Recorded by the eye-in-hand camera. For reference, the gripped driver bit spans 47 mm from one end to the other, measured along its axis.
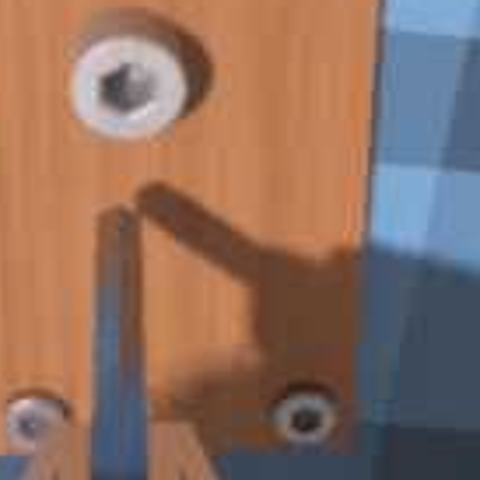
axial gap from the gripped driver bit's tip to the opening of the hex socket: 2 mm
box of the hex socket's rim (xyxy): [104, 67, 153, 115]

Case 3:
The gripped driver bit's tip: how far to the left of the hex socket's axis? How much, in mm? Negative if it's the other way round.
+2

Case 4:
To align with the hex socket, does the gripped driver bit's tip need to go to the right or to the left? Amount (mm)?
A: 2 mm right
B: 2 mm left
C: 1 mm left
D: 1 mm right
A
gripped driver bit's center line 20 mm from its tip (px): (119, 356)
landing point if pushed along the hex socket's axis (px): (118, 215)
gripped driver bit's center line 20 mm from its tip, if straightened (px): (126, 352)

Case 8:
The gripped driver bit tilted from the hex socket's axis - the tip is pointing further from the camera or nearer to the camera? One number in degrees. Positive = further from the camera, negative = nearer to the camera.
-1

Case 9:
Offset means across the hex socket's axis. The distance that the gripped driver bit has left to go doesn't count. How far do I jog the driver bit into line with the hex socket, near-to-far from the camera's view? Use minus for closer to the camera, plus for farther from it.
-14 mm

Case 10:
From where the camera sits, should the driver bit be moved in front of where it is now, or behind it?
in front
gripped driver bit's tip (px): (119, 225)
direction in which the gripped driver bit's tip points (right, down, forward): [0.00, -0.42, 0.91]
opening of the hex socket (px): (128, 91)
